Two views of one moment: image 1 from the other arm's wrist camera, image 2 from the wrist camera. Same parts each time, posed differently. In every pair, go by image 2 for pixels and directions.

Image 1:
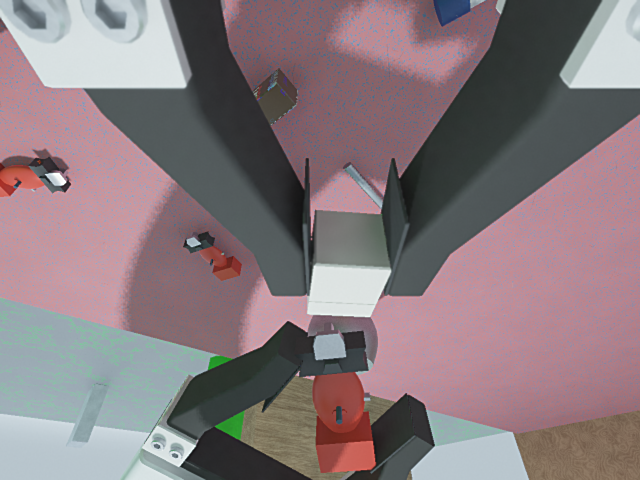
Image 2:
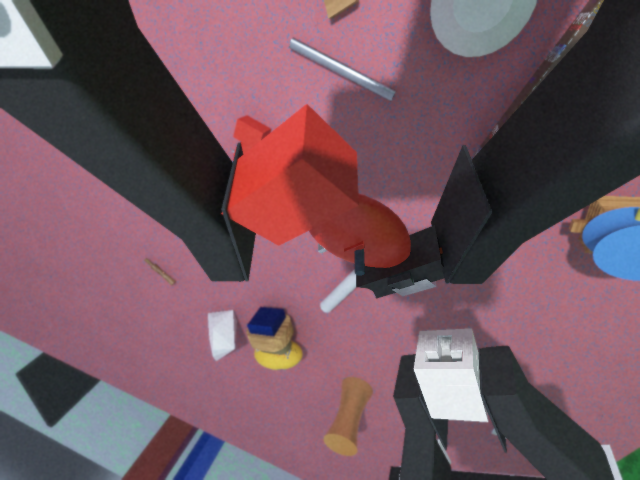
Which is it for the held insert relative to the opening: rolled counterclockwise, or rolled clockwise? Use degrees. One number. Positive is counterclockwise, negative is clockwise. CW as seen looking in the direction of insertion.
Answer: +1
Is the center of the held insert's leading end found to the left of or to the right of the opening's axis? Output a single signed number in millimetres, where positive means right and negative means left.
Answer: 0
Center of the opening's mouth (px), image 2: (443, 348)

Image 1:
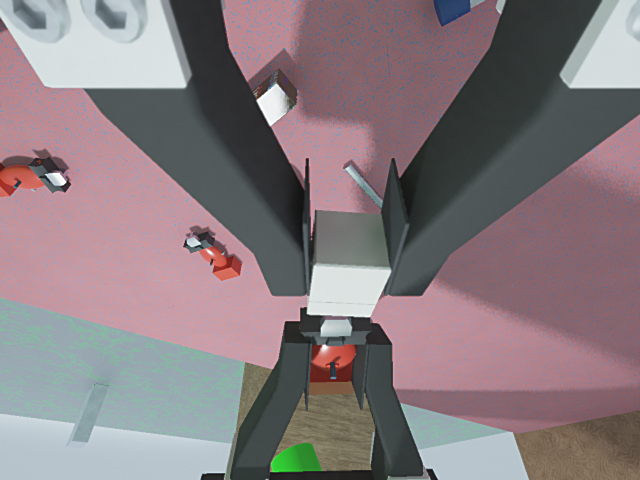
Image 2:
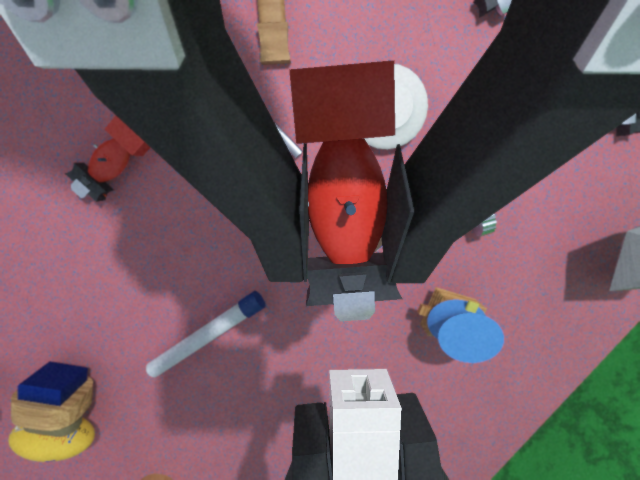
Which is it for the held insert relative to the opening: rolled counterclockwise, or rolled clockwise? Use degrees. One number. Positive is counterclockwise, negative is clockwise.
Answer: -2
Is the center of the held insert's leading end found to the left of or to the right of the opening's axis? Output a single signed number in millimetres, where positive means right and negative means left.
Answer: -3
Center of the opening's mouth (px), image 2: (362, 387)

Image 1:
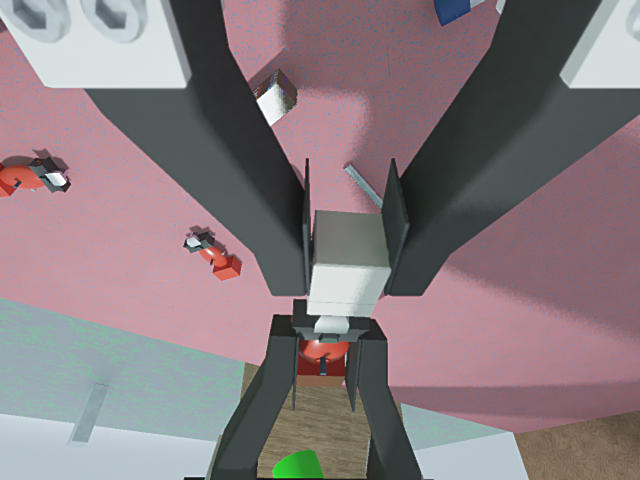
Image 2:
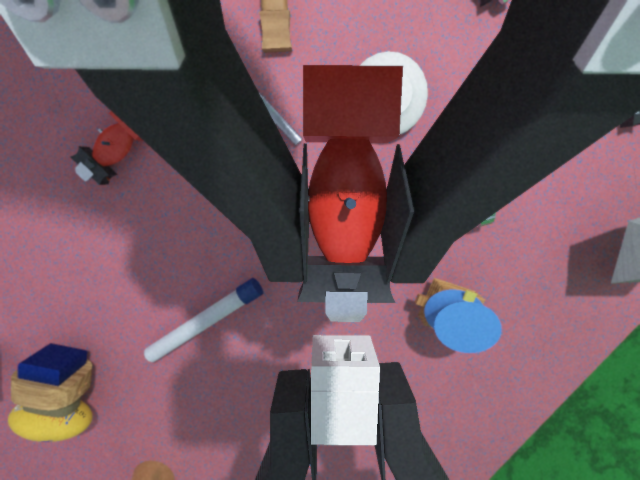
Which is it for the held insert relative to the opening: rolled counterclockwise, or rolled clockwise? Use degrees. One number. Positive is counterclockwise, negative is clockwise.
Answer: 0
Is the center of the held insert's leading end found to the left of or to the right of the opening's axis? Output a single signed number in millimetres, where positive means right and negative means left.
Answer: 0
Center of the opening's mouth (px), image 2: (343, 349)

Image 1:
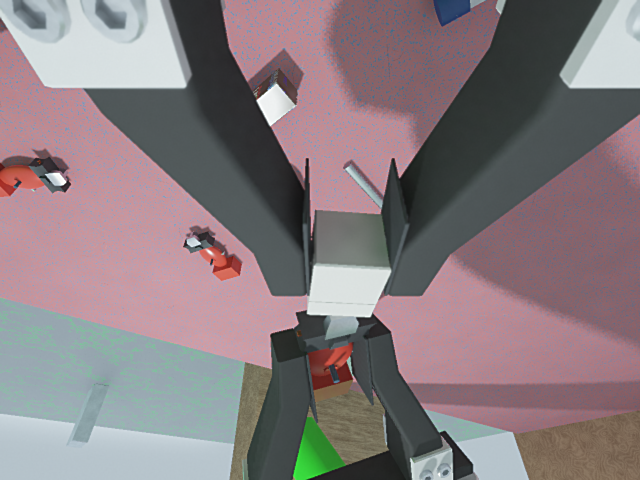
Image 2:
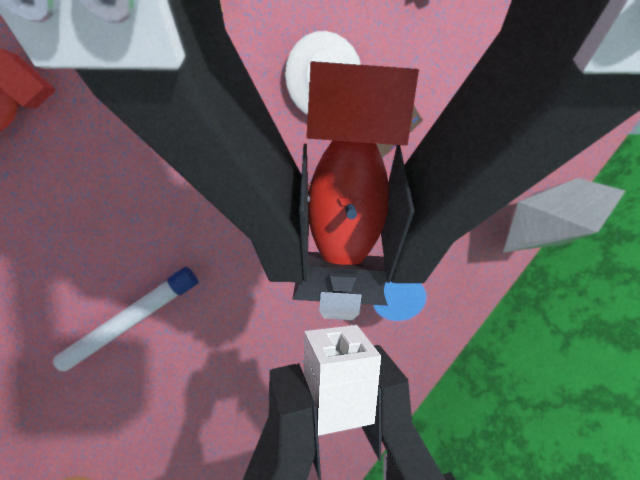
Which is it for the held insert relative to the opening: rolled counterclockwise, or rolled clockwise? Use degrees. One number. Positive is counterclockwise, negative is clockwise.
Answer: -17
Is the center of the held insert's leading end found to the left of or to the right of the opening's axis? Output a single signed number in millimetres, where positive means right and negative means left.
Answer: -1
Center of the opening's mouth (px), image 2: (340, 342)

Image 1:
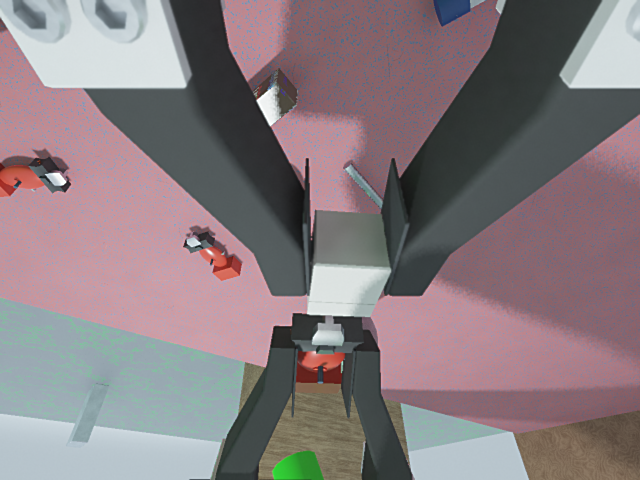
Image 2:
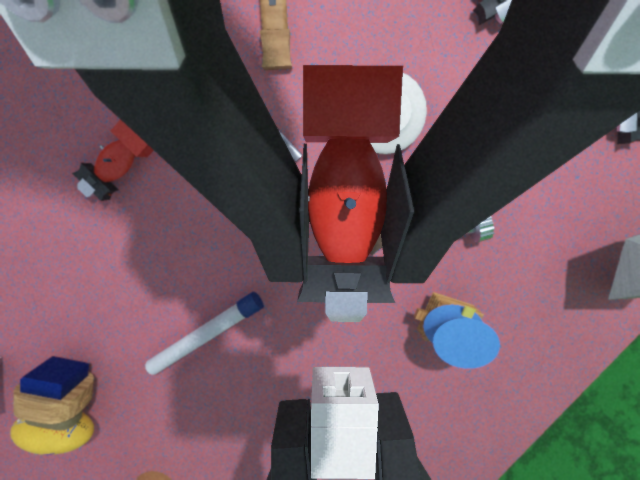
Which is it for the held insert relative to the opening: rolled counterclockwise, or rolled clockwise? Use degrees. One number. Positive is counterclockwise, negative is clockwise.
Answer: 0
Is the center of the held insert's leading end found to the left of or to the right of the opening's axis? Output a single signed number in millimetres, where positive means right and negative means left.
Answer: 0
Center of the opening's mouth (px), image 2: (342, 383)

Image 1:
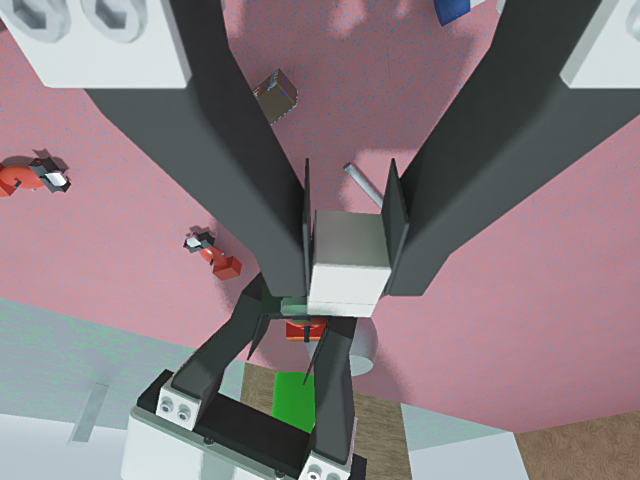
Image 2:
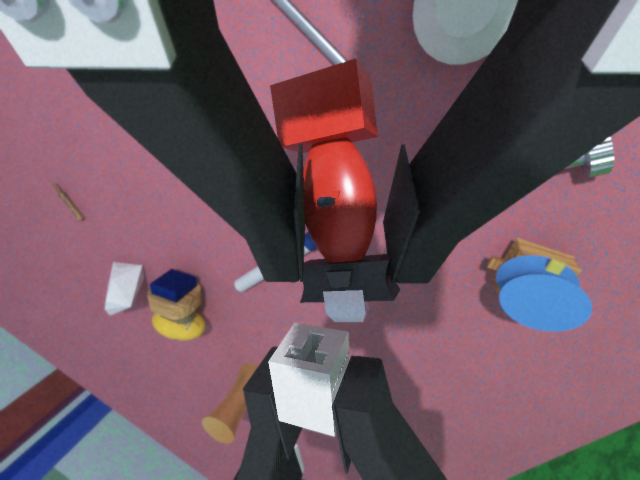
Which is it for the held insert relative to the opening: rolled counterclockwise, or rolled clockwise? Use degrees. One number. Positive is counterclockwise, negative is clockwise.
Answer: 0
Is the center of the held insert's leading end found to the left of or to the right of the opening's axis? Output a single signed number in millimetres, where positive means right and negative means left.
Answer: +13
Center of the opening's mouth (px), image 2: (310, 345)
